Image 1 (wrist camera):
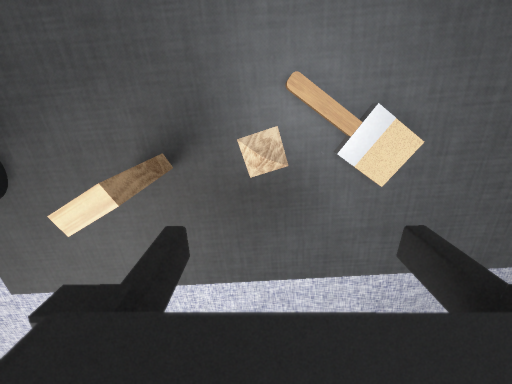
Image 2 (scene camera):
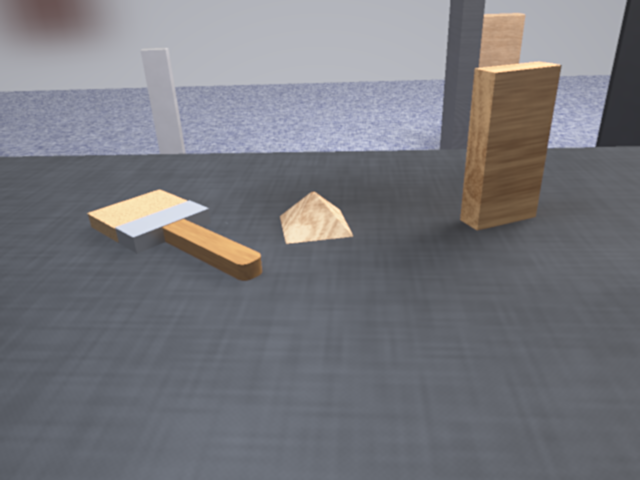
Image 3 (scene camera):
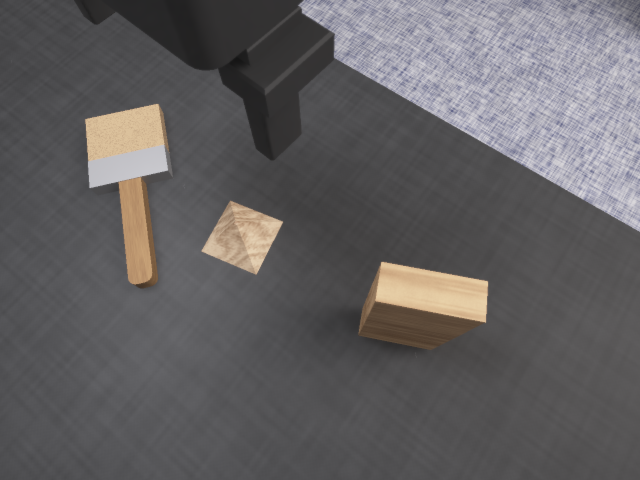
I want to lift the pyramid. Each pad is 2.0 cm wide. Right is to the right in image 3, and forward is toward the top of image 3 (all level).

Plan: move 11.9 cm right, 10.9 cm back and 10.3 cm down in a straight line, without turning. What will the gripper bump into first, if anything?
The tall block
